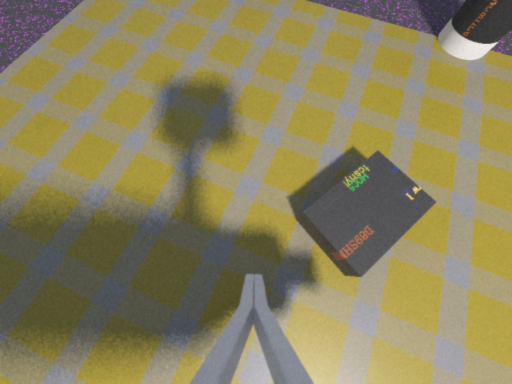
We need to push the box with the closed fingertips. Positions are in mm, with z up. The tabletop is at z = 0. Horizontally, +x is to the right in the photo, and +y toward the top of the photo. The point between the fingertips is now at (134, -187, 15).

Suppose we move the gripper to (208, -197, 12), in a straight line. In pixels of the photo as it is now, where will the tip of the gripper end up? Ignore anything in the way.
(387, 301)

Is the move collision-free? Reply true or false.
true

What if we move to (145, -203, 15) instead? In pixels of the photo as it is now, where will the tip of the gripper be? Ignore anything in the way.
(275, 315)

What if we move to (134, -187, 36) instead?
(253, 287)

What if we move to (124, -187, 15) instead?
(236, 284)

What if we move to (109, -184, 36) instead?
(199, 279)

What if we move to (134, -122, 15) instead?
(254, 176)
